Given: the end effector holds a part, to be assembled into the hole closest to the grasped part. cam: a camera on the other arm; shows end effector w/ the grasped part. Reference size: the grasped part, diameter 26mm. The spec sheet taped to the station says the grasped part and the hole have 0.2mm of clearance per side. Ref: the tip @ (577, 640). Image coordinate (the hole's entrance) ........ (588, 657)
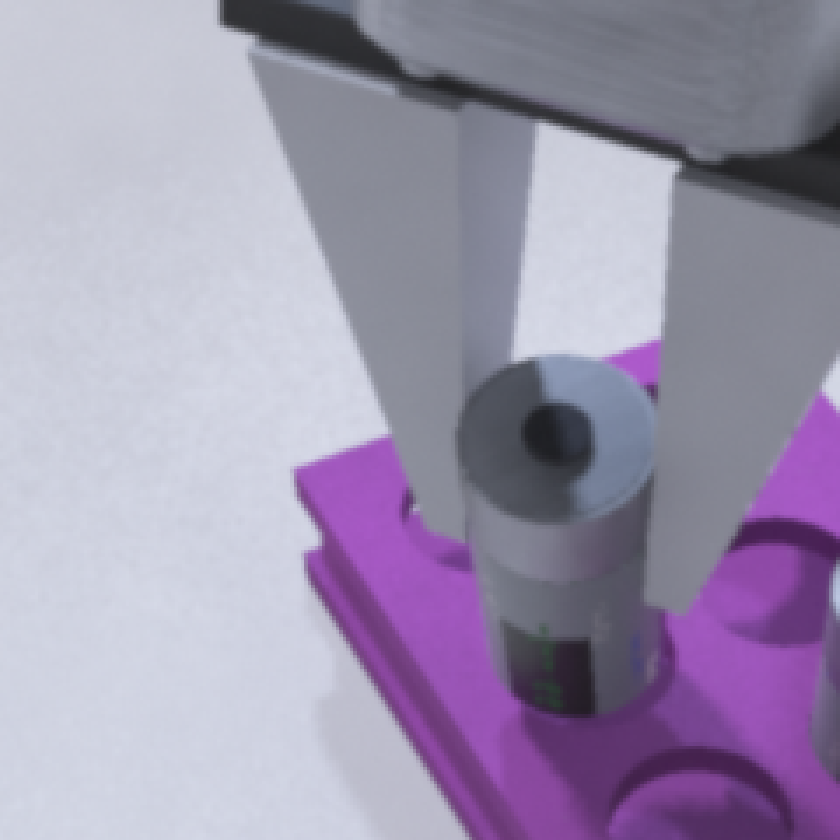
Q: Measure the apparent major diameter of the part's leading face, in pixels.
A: 179
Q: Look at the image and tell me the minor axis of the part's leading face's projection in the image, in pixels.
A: 154
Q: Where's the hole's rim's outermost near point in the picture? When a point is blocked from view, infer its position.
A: (587, 727)
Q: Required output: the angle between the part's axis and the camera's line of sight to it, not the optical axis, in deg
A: 31
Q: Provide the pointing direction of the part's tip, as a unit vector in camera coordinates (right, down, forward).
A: [0.01, 0.42, 0.91]
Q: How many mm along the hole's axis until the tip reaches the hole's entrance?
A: 8.6 mm
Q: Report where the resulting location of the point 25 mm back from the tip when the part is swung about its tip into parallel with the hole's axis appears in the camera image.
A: (579, 520)
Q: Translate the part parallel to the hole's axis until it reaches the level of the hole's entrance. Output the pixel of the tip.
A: (576, 678)
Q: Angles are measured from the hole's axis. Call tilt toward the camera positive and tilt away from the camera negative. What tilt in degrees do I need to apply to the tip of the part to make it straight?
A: +10°
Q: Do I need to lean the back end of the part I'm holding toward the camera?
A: No.
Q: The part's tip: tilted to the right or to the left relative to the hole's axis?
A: right
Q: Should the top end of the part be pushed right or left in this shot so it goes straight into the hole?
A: Right.
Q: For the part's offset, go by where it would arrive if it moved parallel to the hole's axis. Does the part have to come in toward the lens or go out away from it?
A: out
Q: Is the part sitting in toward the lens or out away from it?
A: in
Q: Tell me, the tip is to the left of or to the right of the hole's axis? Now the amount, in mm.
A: 1.8 mm left
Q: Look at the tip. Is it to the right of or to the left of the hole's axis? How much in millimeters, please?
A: 1.8 mm left
